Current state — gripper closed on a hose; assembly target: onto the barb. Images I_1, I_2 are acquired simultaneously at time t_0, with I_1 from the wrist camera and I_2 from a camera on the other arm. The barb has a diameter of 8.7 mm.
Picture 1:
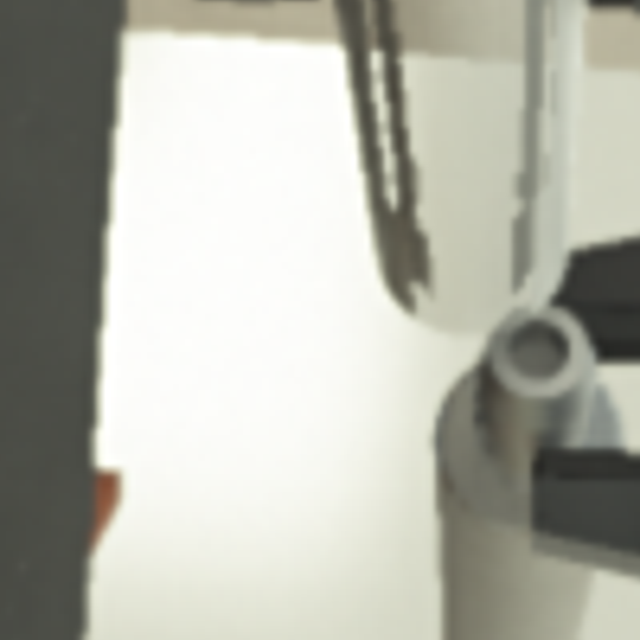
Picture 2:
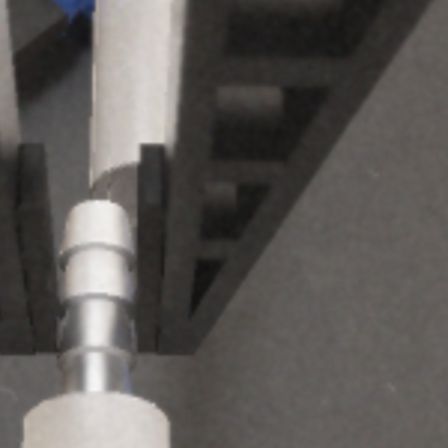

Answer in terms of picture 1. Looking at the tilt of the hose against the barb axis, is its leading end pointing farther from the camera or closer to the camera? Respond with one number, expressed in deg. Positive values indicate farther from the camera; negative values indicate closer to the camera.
-1
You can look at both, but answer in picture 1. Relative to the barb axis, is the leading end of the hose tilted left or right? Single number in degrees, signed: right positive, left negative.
1
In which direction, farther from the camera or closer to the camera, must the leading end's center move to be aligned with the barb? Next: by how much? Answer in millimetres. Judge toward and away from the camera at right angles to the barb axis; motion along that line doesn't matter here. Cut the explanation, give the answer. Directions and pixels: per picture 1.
5.4 mm closer
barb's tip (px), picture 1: x=538, y=350
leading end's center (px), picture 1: x=470, y=244
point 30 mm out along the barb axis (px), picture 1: x=553, y=203
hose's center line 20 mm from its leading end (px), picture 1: x=465, y=131
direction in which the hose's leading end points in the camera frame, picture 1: [0.02, 0.35, 0.93]
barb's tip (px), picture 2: x=97, y=217
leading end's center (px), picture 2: x=144, y=197
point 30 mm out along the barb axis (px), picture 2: x=99, y=9
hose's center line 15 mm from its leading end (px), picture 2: x=145, y=95
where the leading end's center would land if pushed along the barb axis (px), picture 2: x=145, y=241
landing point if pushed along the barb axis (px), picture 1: x=470, y=272
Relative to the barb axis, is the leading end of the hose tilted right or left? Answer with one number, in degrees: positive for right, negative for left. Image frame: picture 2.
-1
